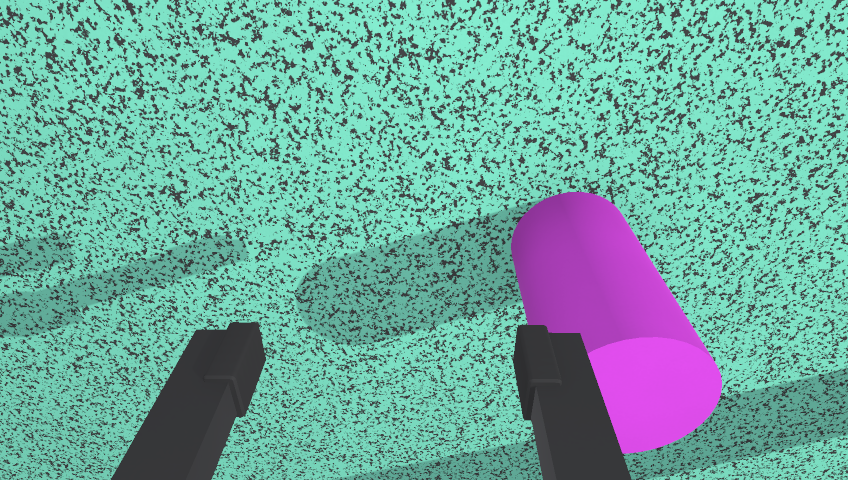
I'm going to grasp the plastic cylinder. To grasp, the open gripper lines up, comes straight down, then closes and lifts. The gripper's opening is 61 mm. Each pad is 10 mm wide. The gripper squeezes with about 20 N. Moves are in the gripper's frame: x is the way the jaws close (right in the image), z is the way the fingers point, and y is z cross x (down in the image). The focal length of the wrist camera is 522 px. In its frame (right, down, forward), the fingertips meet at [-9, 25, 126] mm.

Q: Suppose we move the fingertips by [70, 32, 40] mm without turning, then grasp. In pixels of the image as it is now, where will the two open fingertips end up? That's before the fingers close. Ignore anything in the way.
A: [518, 332] and [700, 334]

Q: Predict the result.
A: It's held firmly, and lifts cleanly.

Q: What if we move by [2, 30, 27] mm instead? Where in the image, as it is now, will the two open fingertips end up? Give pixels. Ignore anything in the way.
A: [308, 352] and [500, 354]

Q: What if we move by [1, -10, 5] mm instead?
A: [268, 295] and [521, 297]

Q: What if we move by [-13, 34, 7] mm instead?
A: [244, 411] and [455, 414]

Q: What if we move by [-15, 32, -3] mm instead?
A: [223, 434] and [447, 437]
